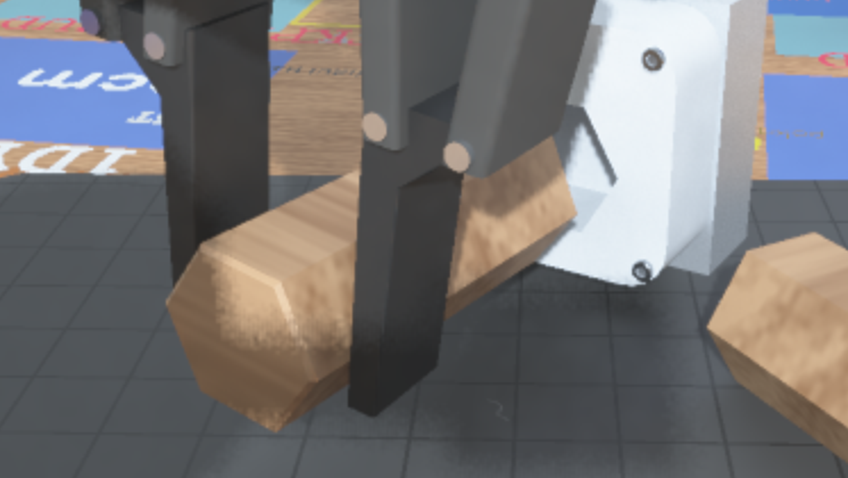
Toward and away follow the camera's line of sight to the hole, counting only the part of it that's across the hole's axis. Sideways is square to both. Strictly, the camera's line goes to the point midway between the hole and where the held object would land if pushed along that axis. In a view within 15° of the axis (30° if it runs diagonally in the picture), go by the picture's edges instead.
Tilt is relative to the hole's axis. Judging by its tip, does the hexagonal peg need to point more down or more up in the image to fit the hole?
up
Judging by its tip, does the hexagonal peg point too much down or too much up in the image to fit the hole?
down
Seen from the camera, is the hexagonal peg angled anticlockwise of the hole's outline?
No
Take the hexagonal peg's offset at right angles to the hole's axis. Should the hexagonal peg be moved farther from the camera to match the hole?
Yes
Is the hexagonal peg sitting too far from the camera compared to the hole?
No
